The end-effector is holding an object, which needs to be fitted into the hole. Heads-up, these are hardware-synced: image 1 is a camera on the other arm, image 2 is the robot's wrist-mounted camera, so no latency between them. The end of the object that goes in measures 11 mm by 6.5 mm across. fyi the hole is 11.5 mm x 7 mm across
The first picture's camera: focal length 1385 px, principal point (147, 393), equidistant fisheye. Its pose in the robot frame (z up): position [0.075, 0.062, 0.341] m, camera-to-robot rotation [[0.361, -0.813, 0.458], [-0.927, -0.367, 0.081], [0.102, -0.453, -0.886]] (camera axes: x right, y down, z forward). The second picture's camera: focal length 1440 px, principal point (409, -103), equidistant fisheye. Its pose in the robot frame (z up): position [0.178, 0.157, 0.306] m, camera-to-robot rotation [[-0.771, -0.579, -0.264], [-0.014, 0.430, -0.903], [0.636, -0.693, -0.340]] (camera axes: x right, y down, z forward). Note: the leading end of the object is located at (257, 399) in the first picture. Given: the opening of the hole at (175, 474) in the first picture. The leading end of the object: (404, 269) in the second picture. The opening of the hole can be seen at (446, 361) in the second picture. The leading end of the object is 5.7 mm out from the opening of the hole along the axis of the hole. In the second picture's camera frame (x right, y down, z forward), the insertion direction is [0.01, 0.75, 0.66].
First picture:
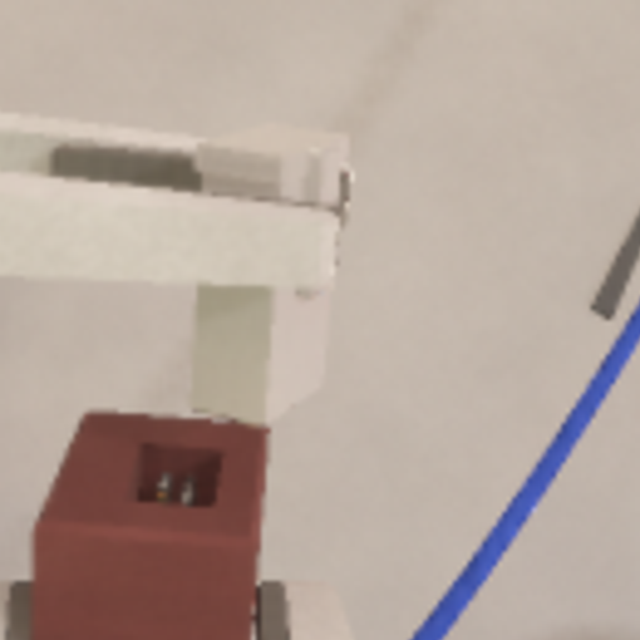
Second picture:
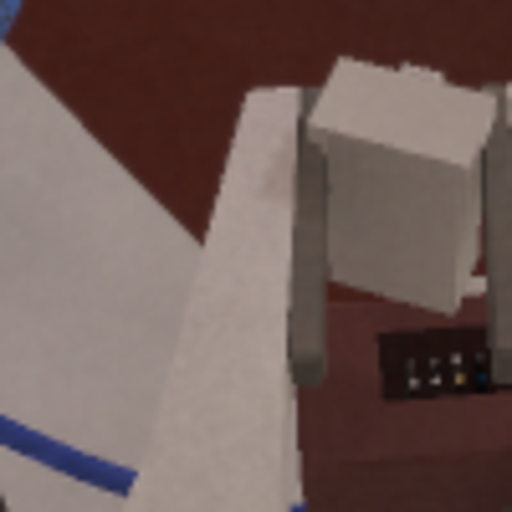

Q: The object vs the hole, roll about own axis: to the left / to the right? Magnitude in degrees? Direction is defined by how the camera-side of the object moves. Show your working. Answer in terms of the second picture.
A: Across its leading end, its midline runs from (344, 252) to (466, 287)
Matched to the hole, that would run from (340, 274) to (469, 264)
So it's rolled about 24° to the left
=> 24° left
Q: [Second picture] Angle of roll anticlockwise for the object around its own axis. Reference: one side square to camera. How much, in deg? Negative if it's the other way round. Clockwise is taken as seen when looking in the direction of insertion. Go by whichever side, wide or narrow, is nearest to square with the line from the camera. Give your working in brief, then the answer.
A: Across its leading end, its midline runs from (344, 252) to (466, 287)
Square to the camera, that would run from (340, 270) to (469, 268)
So it's rolled about 20° clockwise
=> -20
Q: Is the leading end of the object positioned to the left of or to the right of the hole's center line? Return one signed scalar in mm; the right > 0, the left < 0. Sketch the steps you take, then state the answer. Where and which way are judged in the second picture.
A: Leading end at (404, 269), hole at (446, 361)
Gap along the axis ≈ 5.7 mm
Pushed straight in, it lands at (405, 305)
Its miss has a component of 41.9 px to the left
Scale that way ≈ 11.54 px/mm
Offset = 41.9 / 11.54 = 3.6 mm
=> -3.6
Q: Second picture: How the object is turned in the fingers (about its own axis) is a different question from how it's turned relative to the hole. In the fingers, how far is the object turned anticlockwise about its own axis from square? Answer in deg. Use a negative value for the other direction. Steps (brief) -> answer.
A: Across its leading end, its midline runs from (344, 252) to (466, 287)
Square in the fingers, that would run from (340, 270) to (469, 268)
So it's rolled about 20° clockwise
=> -20
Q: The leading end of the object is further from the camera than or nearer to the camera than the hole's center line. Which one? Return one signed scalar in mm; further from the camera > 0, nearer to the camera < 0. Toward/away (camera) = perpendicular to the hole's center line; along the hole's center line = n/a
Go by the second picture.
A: 5.7
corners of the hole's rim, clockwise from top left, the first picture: (141, 443), (223, 450), (214, 508), (123, 500)
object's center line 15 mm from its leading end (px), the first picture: (270, 218)
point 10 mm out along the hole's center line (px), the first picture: (182, 356)
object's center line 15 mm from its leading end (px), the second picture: (403, 162)
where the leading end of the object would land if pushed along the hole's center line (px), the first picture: (253, 465)
